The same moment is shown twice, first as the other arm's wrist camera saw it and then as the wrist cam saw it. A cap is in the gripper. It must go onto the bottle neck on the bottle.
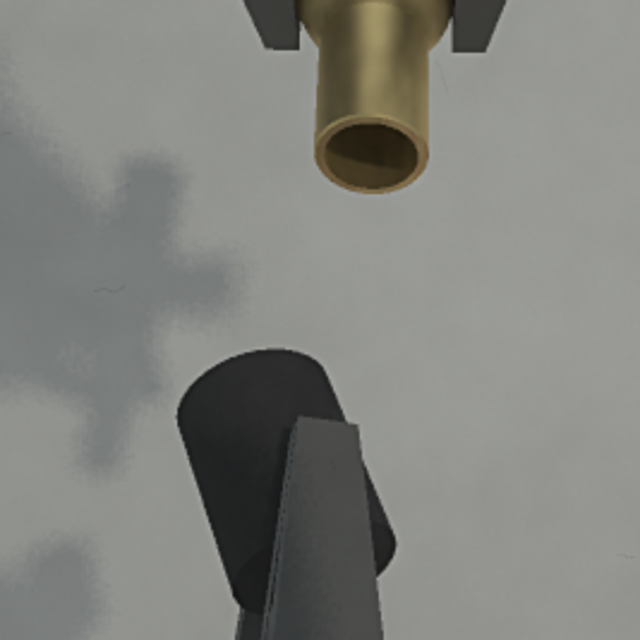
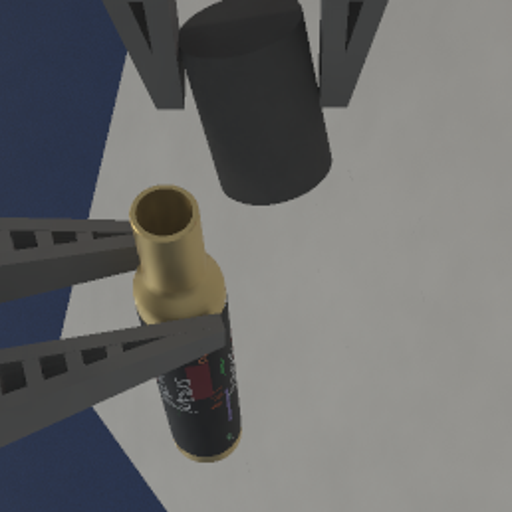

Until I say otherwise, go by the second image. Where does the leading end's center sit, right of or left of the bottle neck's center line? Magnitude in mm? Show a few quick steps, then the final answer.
Leading end at x=276, y=171, bottle neck at x=164, y=212
Gap along the axis ≈ 19.2 mm
Pushed straight on, it lands at x=277, y=250
Its miss has a component of 108.8 px right
Scale that way ≈ 6.09 px/mm
Offset = 108.8 / 6.09 = 17.9 mm
Final answer: right, 17.9 mm
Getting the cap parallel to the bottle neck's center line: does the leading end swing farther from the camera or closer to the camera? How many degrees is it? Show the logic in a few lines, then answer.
Leading end at x=276, y=171
20 mm back along its center line: x=242, y=36
If it were straight, that would be at x=273, y=65
The difference has a component of 39.5 px farther from the camera
At about 6.08 px/mm, that's 39.5 / 6.08 = 6.5 mm
Its back end leans asin(6.5 / 20) = 19° that way, so its leading end points closer to the camera
Final answer: farther, 19°
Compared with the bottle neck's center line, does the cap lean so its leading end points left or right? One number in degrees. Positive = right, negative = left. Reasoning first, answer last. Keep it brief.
Leading end at x=276, y=171
20 mm back along its center line: x=242, y=36
If it were straight, that would be at x=273, y=65
The difference has a component of 26.5 px left
At about 7.86 px/mm, that's 26.5 / 7.86 = 3.4 mm
Its back end leans asin(3.4 / 20) = 10° that way, so its leading end points right
Final answer: 10
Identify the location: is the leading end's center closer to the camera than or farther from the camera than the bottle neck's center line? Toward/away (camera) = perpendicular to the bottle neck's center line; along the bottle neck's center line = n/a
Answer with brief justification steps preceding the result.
The second image: leading end at x=276, y=171, bottle neck at x=164, y=212
The first image: leading end at x=253, y=401, bottle neck at x=371, y=157
Let g be the gap along the axis, d the offset away from the second image's camera, and s the offset to the right in the second image
s ≈ 17.9 mm
In the second image it looks 2.9 mm out along the axis: 0.61 g + 0.79 d - 0.07 s = 2.9
In the first image it looks -11.8 mm across the axis (right is positive): 0.99 d - 0.13 s = -11.8
Solving: g = 19.2 mm, d = -9.6 mm
Final answer: closer
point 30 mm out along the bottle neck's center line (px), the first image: x=365, y=416
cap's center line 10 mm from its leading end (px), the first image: x=281, y=475
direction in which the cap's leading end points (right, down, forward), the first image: [-0.36, -0.79, 0.49]
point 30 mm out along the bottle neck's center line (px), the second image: x=136, y=73
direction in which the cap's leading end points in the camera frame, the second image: [0.19, 0.61, 0.77]
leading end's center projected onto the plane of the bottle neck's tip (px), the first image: x=264, y=254
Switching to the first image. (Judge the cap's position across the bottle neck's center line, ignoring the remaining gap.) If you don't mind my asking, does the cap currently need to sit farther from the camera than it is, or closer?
closer
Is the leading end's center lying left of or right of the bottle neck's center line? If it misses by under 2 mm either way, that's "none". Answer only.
left
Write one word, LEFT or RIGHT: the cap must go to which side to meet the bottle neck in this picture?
RIGHT
